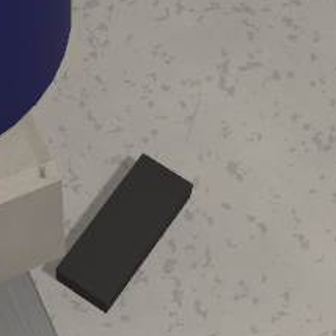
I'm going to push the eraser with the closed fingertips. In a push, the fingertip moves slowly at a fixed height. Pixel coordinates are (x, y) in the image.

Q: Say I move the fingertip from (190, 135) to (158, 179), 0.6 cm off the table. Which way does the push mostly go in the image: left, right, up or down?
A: down

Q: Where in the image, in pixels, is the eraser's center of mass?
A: (124, 232)

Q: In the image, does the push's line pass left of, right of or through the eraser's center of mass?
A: Through it

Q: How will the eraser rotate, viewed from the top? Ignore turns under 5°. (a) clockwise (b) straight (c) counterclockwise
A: b
